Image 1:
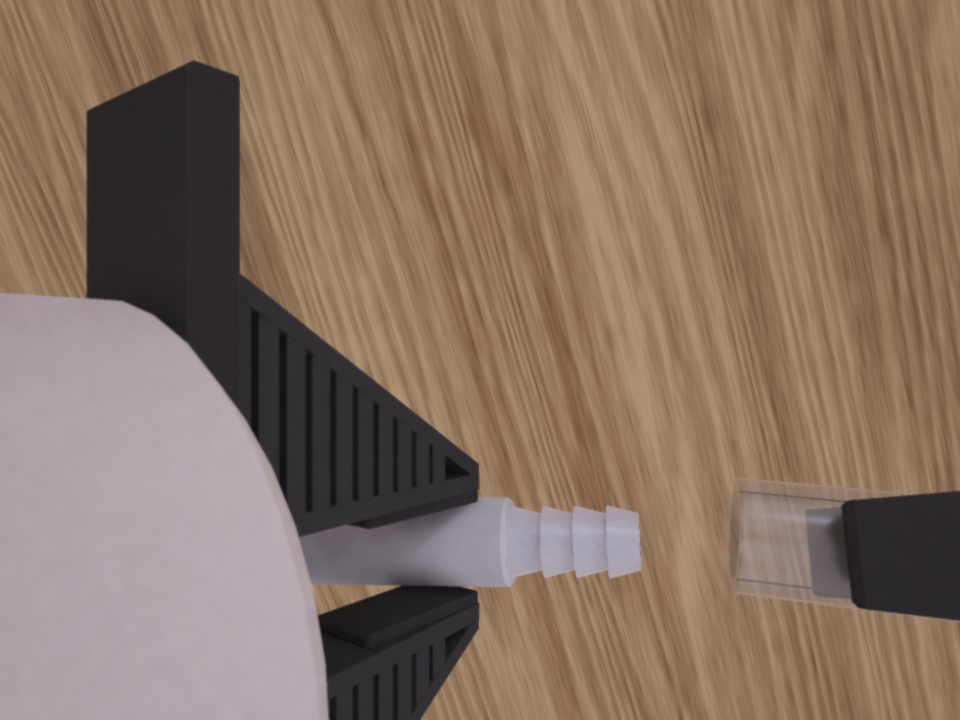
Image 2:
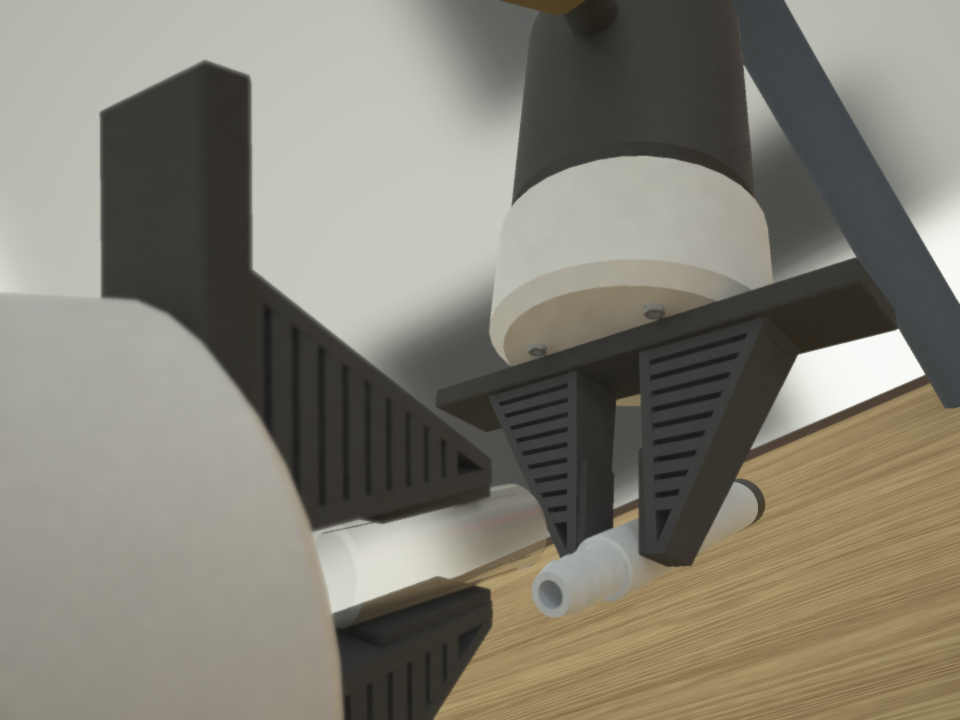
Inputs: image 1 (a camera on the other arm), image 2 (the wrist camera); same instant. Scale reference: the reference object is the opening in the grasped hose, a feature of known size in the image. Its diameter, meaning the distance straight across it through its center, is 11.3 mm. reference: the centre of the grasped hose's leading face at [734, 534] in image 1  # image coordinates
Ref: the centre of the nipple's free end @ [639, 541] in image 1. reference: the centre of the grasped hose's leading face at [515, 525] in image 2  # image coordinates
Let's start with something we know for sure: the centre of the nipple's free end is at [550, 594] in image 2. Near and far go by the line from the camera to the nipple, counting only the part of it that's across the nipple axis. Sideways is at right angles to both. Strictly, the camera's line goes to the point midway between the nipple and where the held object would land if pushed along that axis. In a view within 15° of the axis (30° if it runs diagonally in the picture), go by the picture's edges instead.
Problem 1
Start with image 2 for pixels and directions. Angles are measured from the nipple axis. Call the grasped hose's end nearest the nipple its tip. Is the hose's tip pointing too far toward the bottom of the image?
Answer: Yes
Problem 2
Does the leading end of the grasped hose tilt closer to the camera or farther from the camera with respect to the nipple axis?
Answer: Closer
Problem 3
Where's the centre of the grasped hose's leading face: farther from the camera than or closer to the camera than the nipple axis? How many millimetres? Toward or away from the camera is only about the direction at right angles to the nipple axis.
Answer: Closer, 7.7 mm
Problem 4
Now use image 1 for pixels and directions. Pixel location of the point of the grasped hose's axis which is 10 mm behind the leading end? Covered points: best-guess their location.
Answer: [817, 543]
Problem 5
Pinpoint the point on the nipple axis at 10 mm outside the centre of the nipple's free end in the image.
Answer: [707, 541]
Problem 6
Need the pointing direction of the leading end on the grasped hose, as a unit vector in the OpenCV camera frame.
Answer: [-0.97, -0.06, 0.24]
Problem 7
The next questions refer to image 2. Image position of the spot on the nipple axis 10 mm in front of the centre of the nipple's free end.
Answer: [519, 609]
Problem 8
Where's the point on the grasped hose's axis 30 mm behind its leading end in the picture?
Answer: [377, 561]
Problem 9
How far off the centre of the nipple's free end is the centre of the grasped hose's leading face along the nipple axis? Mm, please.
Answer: 12.2 mm
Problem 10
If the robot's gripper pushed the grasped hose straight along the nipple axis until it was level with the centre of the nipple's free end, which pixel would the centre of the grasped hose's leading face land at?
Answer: [553, 513]
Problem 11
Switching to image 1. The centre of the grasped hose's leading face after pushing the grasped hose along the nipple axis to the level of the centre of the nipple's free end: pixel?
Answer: [637, 534]
